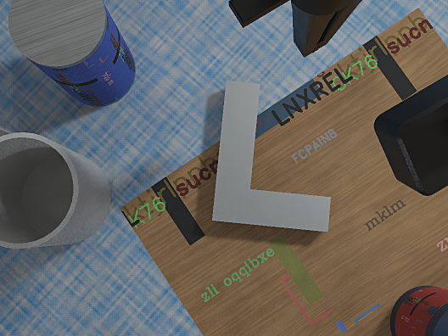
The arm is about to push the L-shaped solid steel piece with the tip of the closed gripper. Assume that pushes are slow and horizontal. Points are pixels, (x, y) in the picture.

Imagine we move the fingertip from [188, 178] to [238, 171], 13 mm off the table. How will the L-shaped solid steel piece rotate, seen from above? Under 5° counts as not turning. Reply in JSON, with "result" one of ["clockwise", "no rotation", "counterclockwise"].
{"result": "no rotation"}

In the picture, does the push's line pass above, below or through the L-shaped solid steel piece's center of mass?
Through it

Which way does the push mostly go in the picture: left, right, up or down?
right
